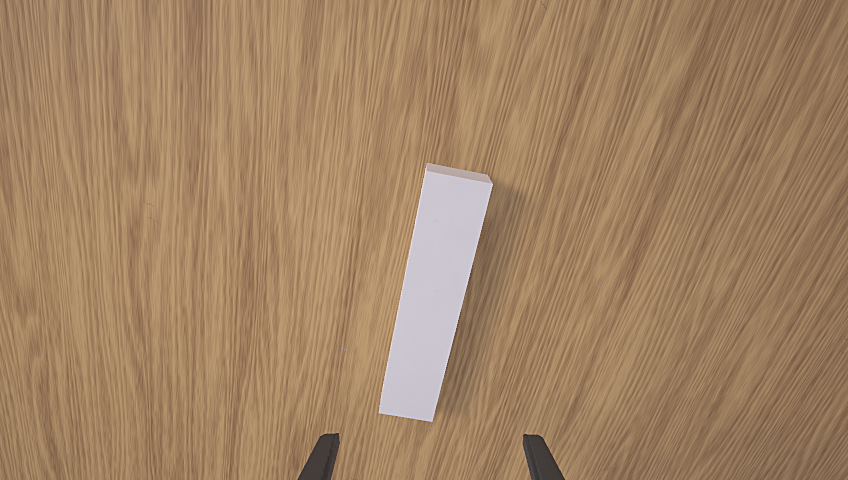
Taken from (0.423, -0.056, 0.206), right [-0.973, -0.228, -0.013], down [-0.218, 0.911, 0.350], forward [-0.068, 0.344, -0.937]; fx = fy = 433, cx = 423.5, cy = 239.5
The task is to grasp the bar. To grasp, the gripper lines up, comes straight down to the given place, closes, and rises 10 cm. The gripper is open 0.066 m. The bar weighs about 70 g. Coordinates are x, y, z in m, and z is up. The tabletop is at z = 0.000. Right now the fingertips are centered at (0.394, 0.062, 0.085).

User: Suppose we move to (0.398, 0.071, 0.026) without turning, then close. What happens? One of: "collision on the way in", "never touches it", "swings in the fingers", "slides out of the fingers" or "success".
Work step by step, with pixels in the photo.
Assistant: Open fingertips: (351, 357) and (485, 357)
Their height above the table: 0.026 m
Way in: clear.
Between the pads: nothing. They close 0.007 m short of it.
Answer: never touches it
